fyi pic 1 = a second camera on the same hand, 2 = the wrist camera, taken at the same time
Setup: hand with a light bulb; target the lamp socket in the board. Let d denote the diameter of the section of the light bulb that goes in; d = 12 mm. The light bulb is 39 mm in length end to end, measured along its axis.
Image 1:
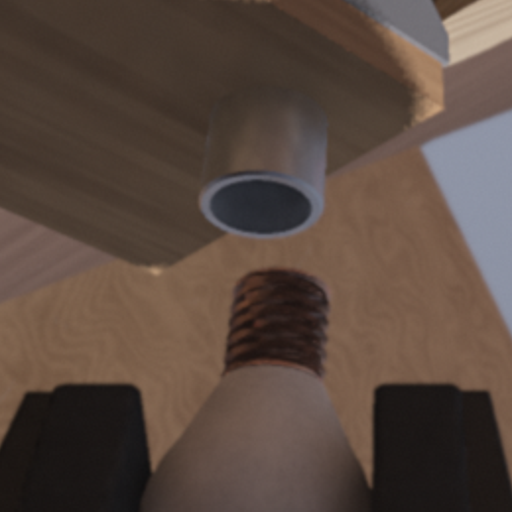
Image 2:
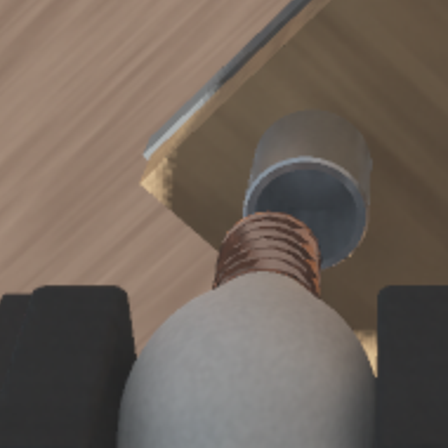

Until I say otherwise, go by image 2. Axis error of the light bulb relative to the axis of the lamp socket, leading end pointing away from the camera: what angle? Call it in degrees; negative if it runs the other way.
-1

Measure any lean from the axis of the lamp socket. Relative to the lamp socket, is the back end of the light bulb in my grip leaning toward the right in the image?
Yes

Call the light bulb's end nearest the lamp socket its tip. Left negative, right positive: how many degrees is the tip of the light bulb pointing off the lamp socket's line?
-2°

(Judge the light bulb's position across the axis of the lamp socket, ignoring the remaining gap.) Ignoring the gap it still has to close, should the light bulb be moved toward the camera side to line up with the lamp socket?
No

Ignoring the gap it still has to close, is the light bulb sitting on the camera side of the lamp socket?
Yes

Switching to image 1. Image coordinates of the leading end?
[282, 289]

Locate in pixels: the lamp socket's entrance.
[260, 207]

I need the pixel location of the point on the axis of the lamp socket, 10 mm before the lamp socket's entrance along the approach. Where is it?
[253, 282]

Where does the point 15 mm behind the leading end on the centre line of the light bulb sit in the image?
[269, 416]

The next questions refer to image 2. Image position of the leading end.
[270, 255]

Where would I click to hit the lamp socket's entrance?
[305, 216]

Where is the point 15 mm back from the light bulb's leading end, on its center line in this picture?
[260, 341]

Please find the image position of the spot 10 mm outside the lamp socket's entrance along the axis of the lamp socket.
[299, 264]

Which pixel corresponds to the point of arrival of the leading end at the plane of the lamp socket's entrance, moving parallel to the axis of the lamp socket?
[278, 206]

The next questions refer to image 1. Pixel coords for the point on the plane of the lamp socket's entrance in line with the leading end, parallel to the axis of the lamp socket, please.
[288, 213]
